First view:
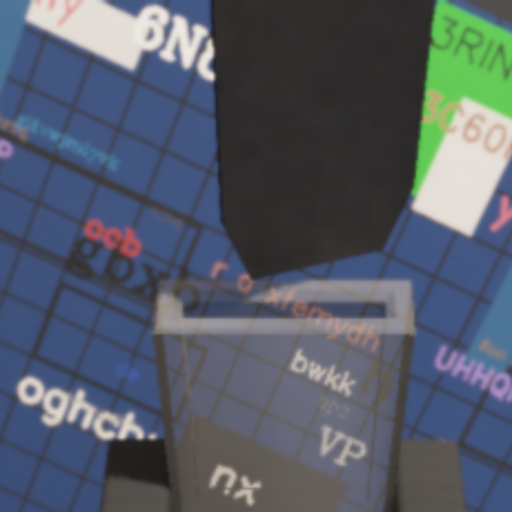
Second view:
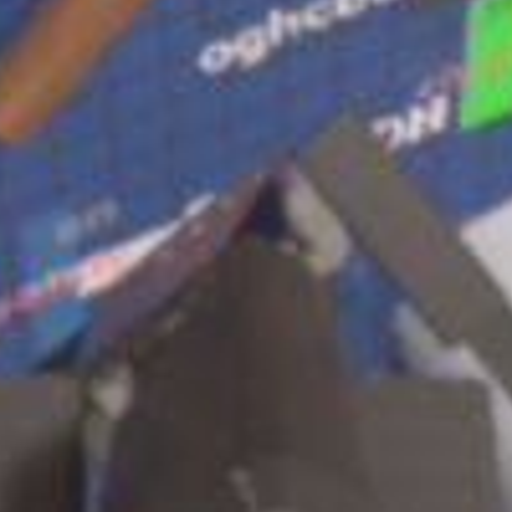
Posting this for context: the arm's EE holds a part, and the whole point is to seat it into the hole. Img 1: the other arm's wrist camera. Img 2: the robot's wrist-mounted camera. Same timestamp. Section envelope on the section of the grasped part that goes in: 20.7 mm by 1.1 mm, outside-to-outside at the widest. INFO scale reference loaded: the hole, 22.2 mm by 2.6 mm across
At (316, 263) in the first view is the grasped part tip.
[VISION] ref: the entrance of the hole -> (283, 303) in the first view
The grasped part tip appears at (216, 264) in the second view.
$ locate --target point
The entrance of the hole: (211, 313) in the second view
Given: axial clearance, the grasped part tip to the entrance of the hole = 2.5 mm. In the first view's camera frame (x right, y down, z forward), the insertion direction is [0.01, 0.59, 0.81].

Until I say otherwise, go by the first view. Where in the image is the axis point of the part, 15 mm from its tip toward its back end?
(320, 146)

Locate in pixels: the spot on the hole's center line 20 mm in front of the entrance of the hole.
(284, 147)

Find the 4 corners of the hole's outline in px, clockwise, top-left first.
(181, 295), (386, 295), (387, 312), (180, 312)

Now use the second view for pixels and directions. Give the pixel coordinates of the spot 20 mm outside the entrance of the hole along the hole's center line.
(211, 345)

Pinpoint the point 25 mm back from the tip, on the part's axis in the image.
(216, 300)

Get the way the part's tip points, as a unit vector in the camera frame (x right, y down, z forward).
[0.04, -0.26, 0.96]

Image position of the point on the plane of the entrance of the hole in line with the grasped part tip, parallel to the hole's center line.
(216, 261)

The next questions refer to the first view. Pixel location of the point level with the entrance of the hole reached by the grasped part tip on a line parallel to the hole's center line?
(316, 281)

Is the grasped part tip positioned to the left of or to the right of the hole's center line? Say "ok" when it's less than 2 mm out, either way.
Right

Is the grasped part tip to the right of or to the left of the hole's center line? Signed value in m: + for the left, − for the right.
-0.0035

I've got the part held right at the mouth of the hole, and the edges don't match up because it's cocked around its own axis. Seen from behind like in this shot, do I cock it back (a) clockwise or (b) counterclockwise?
a

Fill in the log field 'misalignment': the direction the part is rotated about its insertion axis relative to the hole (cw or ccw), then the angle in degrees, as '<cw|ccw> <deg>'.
ccw 19

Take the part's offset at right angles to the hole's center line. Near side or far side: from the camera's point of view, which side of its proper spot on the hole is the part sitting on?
Far side

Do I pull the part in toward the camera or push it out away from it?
Pull it in toward the camera, 3.6 mm.
